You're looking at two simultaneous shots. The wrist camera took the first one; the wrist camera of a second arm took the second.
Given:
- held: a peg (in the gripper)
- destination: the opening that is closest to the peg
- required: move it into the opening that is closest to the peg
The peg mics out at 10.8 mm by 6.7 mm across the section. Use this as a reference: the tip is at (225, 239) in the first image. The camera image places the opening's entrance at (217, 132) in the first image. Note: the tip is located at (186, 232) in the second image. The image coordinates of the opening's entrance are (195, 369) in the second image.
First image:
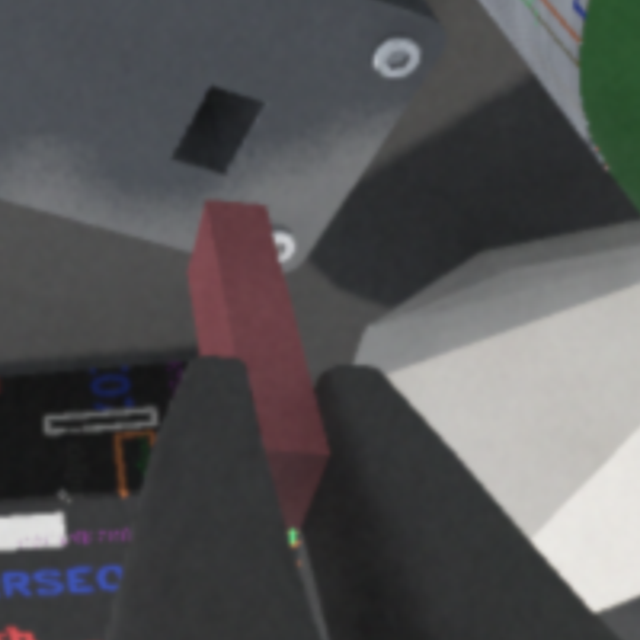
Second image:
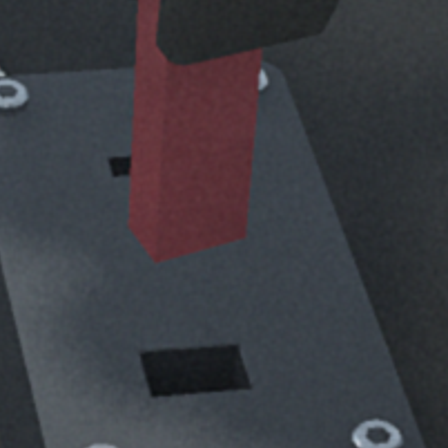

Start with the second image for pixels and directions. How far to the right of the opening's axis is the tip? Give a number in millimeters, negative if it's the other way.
-2.6
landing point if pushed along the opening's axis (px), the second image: (172, 364)
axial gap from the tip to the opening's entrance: 18.8 mm
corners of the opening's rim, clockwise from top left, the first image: (211, 86), (266, 103), (224, 175), (171, 159)
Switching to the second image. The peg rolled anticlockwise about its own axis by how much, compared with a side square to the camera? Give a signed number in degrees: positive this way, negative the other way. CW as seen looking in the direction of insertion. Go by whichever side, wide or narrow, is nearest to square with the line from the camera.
29
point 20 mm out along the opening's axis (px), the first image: (246, 232)
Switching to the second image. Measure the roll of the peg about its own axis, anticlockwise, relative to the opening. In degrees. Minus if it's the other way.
15
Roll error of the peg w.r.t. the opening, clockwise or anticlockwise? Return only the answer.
anticlockwise
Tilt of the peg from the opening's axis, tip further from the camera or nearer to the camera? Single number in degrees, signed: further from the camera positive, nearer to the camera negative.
-1
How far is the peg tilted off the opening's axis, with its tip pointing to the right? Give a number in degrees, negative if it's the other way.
2
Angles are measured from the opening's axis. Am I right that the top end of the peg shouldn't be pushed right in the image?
No
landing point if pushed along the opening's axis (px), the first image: (201, 144)
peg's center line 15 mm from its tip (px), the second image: (194, 114)
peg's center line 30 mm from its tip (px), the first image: (268, 452)
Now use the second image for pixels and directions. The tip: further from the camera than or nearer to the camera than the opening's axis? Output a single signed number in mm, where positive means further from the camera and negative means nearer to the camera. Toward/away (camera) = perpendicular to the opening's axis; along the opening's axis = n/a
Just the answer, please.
0.5
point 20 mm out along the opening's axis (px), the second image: (212, 228)
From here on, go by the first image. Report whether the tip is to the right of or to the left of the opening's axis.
left
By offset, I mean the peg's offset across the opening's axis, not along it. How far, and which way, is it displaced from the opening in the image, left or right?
2.4 mm left
